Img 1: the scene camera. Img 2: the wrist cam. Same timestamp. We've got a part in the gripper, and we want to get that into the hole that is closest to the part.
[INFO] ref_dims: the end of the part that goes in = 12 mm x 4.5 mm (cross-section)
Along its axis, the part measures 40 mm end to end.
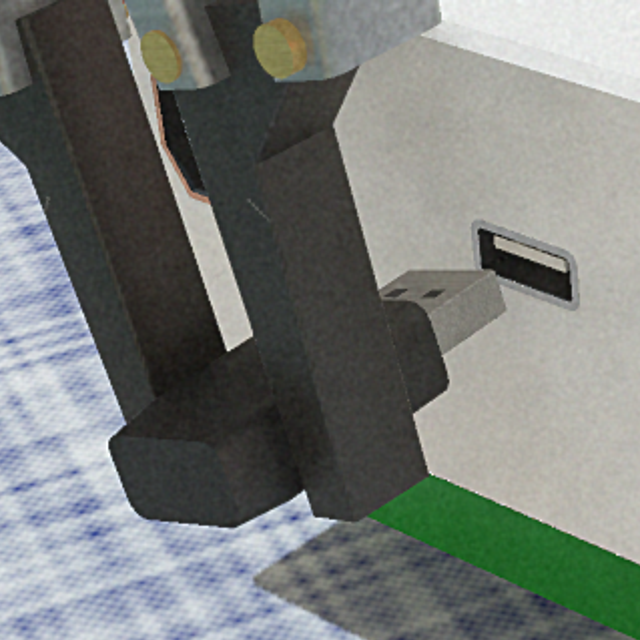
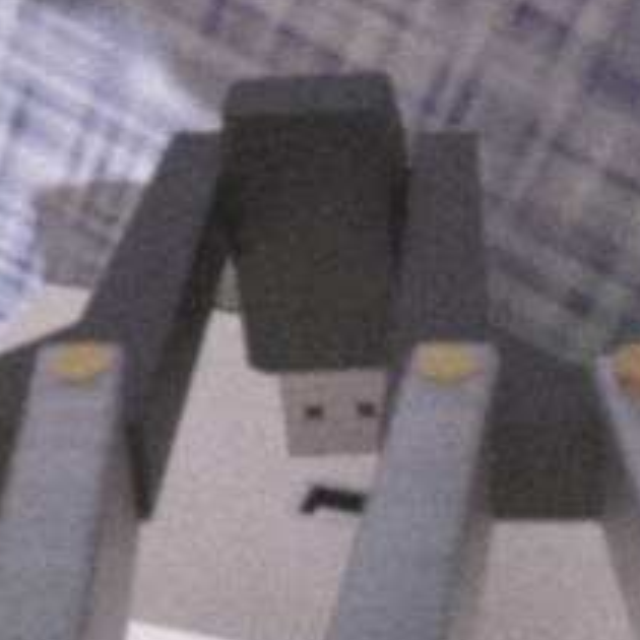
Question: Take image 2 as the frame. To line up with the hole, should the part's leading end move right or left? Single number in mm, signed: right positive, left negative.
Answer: 0.8

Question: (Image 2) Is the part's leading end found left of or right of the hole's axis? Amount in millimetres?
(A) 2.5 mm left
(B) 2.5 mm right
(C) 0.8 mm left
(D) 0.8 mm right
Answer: C

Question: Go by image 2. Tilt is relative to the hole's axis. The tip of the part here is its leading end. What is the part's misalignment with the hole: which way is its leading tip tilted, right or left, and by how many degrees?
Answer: Right, 3 degrees

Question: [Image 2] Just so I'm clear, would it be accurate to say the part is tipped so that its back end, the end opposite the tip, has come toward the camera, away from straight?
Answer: No

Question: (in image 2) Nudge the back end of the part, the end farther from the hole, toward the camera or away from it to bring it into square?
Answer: Toward the camera

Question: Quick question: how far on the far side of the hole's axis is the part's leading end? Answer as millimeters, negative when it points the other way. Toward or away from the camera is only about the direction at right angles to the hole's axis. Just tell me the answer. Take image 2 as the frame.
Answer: -1.5

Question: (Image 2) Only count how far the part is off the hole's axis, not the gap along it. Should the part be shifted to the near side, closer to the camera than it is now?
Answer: No

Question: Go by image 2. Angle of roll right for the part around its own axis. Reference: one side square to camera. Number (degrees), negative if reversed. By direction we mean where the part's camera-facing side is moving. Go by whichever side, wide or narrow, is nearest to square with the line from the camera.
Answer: -9

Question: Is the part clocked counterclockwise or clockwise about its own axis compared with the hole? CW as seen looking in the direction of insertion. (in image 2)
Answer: counterclockwise

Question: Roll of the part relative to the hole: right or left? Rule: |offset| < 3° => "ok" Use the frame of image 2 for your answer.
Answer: right
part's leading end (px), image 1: [458, 289]
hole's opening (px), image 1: [524, 264]
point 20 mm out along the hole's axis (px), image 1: [387, 346]
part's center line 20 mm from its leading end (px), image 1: [323, 380]
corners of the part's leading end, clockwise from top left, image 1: [409, 268], [495, 268], [509, 310], [422, 309]
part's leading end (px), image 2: [348, 443]
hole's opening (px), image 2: [359, 508]
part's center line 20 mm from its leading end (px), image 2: [328, 278]
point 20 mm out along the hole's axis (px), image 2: [351, 354]
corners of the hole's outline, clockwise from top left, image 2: [313, 484], [422, 503], [407, 533], [296, 512]
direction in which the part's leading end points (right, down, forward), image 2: [0.05, 0.90, 0.43]
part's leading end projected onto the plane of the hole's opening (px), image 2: [352, 518]
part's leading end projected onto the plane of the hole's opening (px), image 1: [525, 250]
